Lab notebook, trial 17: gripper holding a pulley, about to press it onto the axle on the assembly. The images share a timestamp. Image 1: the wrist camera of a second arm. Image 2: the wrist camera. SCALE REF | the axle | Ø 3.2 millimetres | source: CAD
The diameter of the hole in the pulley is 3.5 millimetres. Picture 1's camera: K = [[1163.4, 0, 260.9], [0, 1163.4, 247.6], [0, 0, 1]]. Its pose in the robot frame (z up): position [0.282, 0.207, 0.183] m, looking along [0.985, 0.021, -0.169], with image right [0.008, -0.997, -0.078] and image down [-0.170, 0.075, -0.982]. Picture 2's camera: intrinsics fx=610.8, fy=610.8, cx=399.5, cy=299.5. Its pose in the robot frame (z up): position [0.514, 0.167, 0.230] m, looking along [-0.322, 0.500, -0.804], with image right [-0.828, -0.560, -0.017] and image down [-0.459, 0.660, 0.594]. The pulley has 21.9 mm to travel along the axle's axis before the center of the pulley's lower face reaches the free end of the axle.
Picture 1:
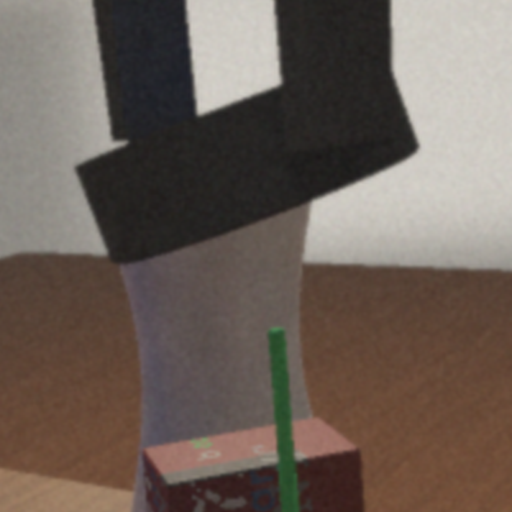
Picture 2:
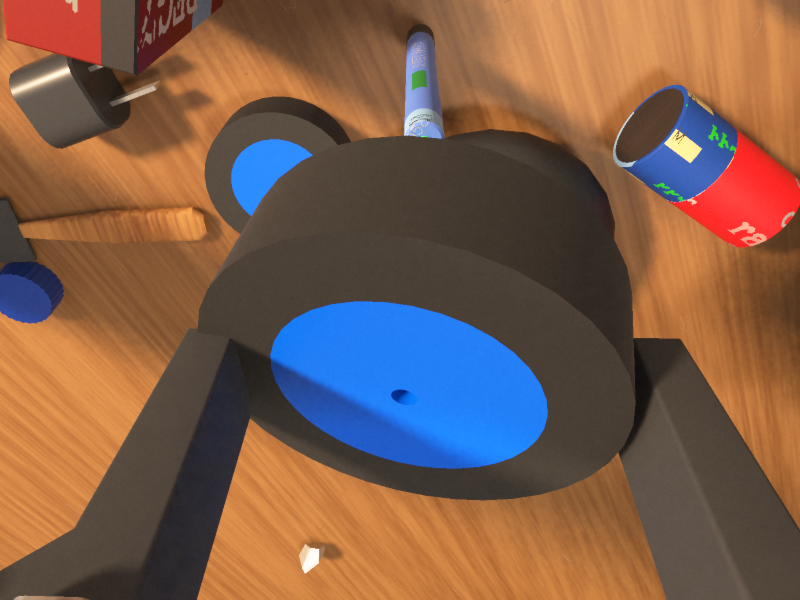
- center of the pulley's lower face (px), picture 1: [266, 206]
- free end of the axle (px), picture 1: [276, 329]
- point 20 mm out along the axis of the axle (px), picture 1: [267, 217]
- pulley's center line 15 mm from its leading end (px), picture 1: [235, 125]
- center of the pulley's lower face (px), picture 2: [430, 298]
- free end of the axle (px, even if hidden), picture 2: [427, 225]
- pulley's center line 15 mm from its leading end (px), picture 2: [409, 378]
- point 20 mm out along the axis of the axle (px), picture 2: [430, 290]
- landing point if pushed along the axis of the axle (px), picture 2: [427, 225]
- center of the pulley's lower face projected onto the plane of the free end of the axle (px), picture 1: [275, 329]
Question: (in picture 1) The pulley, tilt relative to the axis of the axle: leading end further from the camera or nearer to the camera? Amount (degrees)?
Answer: nearer, 4 deg
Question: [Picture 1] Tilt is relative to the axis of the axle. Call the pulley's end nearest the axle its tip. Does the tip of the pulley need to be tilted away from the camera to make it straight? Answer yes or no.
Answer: yes
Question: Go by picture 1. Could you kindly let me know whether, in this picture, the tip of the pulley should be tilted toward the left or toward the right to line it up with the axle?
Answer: The tip should be tilted toward the left.
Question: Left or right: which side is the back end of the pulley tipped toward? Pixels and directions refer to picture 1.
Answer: Left
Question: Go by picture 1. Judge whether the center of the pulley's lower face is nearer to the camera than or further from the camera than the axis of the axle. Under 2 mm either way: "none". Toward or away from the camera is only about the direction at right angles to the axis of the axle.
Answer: none
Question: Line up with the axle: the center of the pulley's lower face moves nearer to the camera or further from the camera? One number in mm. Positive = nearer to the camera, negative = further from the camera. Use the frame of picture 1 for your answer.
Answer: -0.1
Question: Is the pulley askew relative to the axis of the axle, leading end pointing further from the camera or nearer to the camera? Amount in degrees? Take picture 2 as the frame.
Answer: nearer, 11 deg
